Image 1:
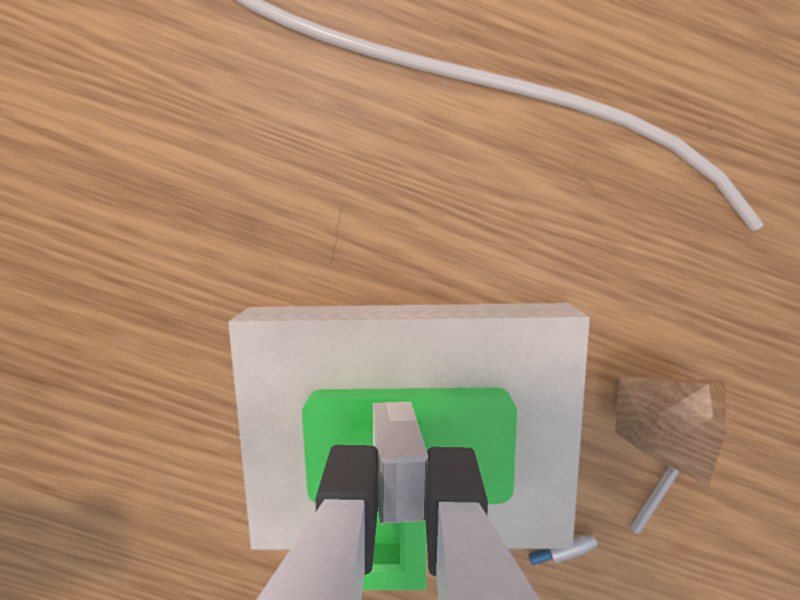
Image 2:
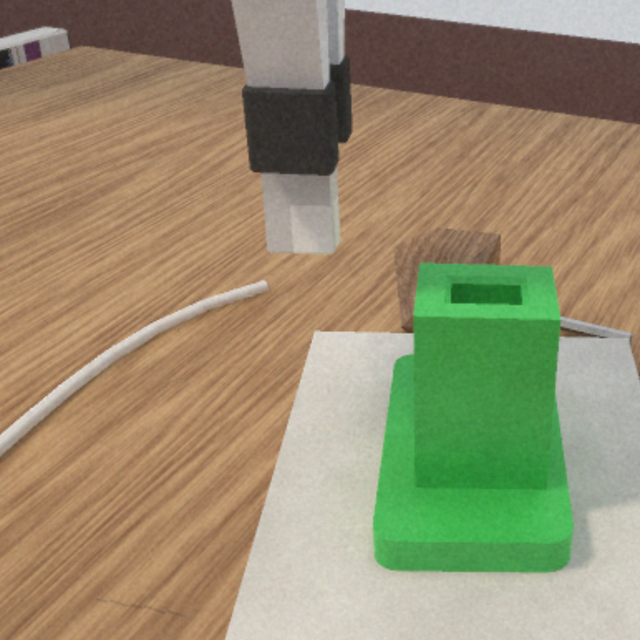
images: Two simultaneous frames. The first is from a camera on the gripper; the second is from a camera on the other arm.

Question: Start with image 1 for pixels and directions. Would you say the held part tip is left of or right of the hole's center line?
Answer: right

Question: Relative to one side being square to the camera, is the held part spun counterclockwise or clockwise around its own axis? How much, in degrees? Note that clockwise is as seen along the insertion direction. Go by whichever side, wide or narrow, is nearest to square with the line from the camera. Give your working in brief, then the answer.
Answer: Across its tip, its midline runs from [375, 428] to [407, 426]
Square to the camera, that would run from [375, 430] to [407, 424]
So it's rolled about 11° clockwise
=> clockwise, 11°

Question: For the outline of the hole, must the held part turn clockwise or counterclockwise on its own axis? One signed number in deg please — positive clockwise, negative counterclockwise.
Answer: -2

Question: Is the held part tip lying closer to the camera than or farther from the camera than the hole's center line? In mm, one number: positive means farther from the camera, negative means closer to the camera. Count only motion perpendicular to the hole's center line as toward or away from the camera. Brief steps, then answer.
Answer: Image 1: tip at [391, 427], hole at [380, 544]
Image 2: tip at [304, 248], hole at [486, 289]
Let g be the gap along the axis, d the offset away from image 1's camera, and s the offset to the right in image 1
s ≈ 0.7 mm
In image 1 it looks -27.1 mm out along the axis: 0.65 g + 0.76 d = -27.1
In image 2 it looks 7.8 mm out along the axis: 0.89 g - 0.03 d + 0.45 s = 7.8
Solving: g = 7.0 mm, d = -41.7 mm
=> -41.7

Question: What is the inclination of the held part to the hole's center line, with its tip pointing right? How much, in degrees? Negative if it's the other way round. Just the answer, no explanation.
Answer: -7

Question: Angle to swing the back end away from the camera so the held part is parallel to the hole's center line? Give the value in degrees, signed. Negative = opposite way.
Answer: 1
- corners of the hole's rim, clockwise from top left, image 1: [360, 520], [399, 520], [400, 568], [362, 568]
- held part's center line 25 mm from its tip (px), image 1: [402, 483]
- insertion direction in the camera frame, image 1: [0.01, -0.22, 0.98]
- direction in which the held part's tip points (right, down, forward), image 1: [-0.11, -0.20, 0.97]
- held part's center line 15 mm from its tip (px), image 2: [300, 182]
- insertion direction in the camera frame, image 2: [-0.04, 0.85, 0.53]
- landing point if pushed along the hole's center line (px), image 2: [307, 276]
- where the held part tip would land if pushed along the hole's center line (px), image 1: [392, 415]
